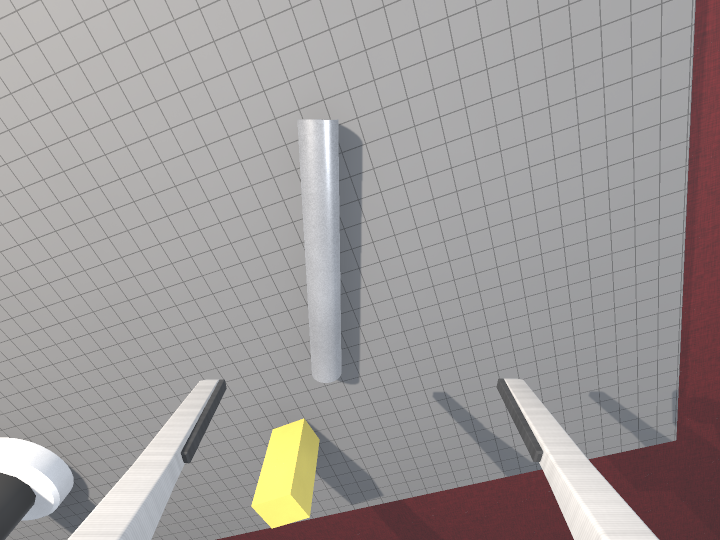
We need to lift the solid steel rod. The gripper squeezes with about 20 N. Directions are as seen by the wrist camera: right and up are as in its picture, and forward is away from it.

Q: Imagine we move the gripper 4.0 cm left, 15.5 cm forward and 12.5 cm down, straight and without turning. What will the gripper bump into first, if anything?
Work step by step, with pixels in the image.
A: Path of the gripper's tip: (361, 382) to (311, 473)
Height above the table: 12.3 cm to 3.3 cm
Nothing is in the way.
Answer: Nothing

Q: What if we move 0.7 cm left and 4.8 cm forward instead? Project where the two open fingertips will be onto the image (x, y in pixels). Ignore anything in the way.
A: (249, 352) and (446, 351)

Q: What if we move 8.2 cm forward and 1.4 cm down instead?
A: (278, 361) and (443, 360)

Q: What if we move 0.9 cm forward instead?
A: (235, 375) and (487, 374)

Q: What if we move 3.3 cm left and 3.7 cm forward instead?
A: (187, 357) and (396, 357)
